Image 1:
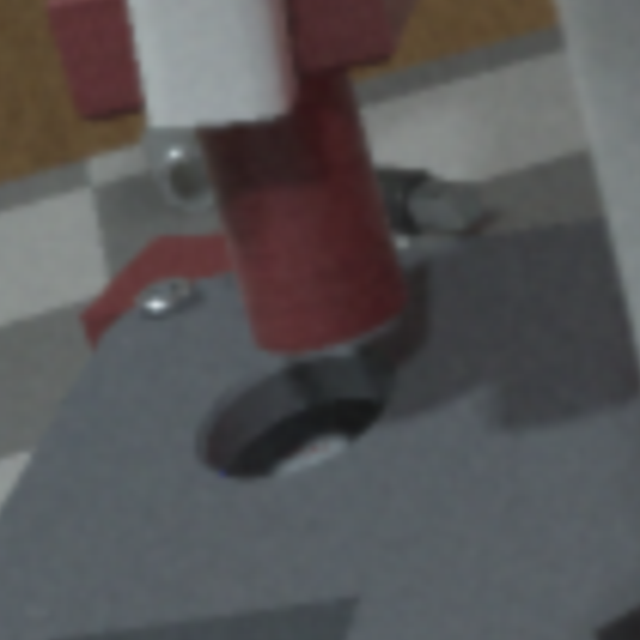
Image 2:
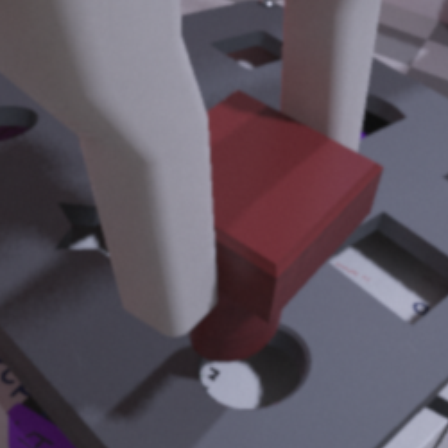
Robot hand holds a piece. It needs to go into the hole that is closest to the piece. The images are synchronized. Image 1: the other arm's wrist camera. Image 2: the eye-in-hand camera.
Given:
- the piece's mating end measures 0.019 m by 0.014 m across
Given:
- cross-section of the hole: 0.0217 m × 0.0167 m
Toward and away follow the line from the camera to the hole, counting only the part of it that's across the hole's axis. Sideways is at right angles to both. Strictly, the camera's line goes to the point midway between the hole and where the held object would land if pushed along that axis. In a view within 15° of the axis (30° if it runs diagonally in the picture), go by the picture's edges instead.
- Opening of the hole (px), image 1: [297, 408]
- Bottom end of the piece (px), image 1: [331, 315]
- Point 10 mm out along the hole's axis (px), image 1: [266, 316]
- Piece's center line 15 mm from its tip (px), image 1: [289, 162]
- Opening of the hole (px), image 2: [255, 361]
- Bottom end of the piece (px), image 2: [235, 320]
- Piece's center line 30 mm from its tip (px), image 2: [251, 198]
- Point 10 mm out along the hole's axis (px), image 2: [266, 324]
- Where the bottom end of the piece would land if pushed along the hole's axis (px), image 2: [228, 350]
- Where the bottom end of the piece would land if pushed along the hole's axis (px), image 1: [354, 389]
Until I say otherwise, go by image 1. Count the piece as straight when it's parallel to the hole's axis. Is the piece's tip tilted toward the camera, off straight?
Yes.
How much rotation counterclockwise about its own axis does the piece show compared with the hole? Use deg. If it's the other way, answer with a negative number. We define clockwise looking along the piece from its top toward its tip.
9
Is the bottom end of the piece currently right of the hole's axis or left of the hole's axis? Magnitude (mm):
Right, 5.4 mm
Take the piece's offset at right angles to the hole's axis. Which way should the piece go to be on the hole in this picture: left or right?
left
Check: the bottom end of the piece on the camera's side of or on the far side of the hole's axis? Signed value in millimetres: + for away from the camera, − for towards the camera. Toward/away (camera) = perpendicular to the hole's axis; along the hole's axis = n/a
0.3
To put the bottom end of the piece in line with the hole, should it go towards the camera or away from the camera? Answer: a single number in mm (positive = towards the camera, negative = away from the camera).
0.3
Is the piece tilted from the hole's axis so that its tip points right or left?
Left
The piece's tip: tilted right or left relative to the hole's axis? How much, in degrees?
Left, 2°
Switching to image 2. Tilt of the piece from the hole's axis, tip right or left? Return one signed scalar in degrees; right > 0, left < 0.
4
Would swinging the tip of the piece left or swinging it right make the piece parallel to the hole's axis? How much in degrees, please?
Left, 4°
